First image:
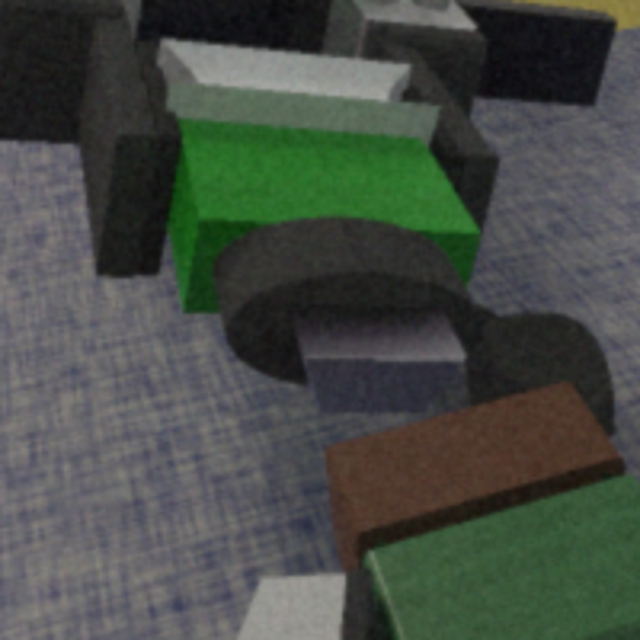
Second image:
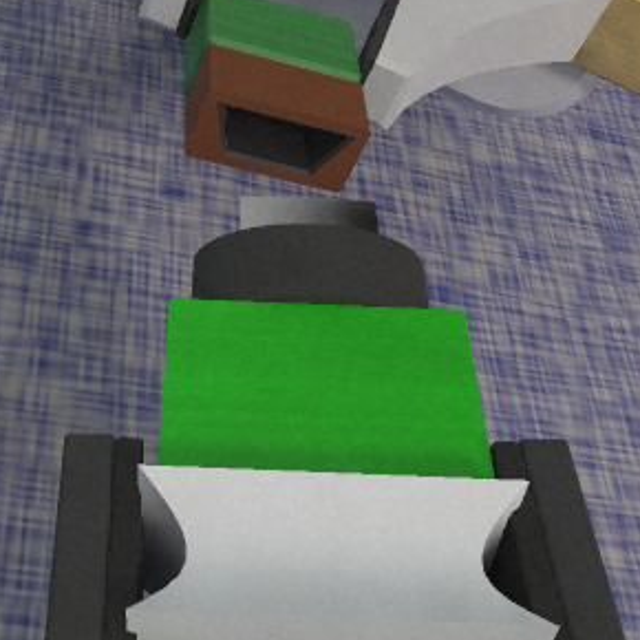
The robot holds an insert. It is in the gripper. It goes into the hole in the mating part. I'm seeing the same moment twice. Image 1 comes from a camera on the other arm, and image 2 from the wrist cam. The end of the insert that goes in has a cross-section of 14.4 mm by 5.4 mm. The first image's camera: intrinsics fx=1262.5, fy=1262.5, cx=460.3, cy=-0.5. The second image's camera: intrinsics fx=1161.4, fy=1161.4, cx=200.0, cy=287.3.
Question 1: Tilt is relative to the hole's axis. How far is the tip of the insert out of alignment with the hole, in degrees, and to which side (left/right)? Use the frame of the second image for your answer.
2 degrees, right

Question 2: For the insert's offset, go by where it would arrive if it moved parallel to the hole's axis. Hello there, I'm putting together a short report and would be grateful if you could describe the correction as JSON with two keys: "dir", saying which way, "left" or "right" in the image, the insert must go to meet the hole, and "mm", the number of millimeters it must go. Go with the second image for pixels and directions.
{"dir": "left", "mm": 2.4}

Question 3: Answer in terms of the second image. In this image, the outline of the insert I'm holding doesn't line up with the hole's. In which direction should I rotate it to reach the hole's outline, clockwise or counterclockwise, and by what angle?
Clockwise, 16°.

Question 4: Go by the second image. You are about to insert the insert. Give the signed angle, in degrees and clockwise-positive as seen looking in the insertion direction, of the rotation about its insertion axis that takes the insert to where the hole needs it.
+16°

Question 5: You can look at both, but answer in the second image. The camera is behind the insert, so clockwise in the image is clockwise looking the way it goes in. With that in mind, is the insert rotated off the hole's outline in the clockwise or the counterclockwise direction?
It's rotated off in the counterclockwise direction.

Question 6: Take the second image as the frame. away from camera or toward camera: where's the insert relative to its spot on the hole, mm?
away from camera, 1.2 mm

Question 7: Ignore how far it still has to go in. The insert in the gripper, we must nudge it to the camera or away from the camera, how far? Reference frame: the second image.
To the camera, 1.2 mm.

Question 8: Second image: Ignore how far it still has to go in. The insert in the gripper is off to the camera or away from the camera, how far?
Away from the camera, 1.2 mm.
